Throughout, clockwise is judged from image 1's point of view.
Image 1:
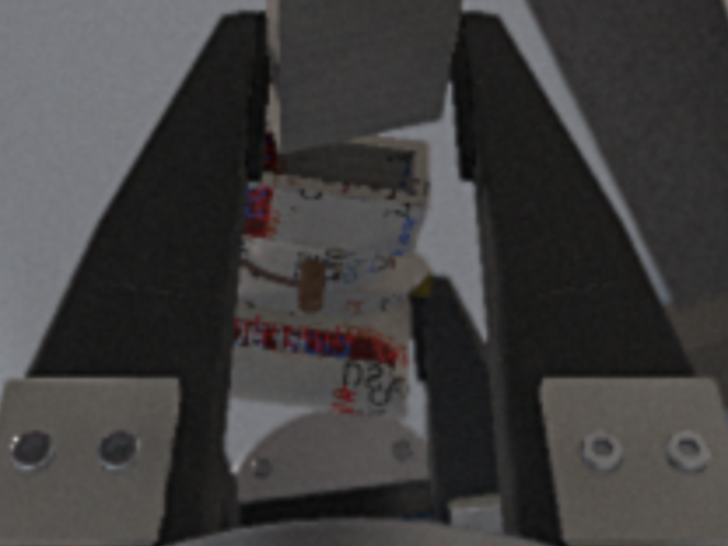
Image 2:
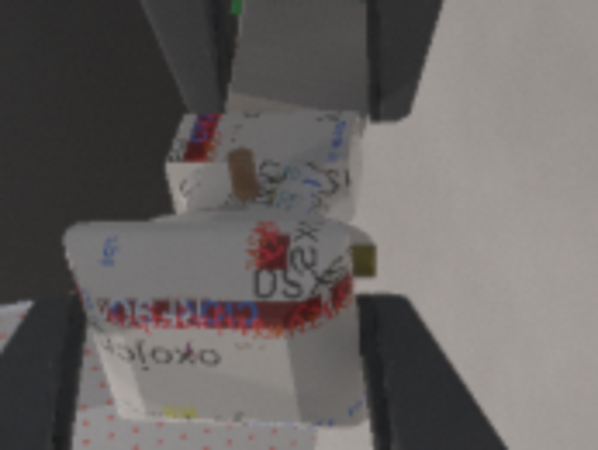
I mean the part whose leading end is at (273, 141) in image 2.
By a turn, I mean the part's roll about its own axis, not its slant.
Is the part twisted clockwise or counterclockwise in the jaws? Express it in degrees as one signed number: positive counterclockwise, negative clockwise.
-9
